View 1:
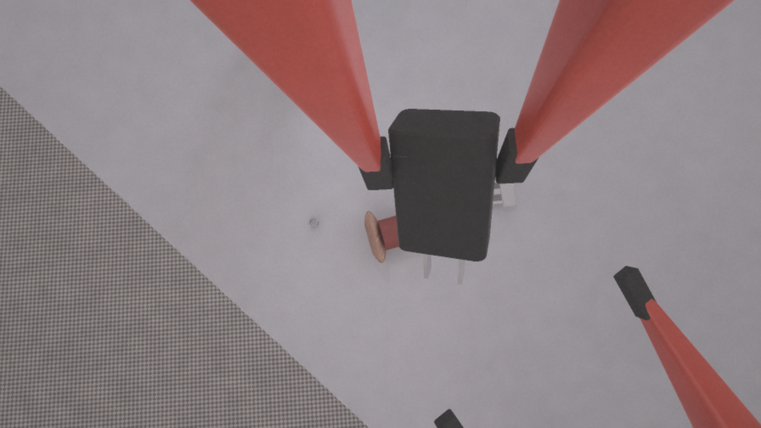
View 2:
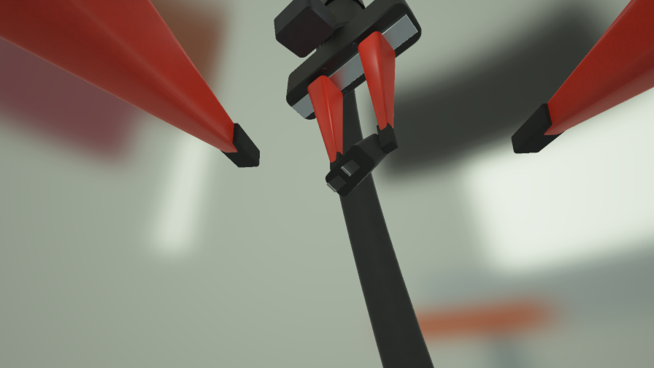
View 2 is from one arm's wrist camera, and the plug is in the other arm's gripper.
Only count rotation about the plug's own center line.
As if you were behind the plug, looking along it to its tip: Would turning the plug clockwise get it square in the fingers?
no
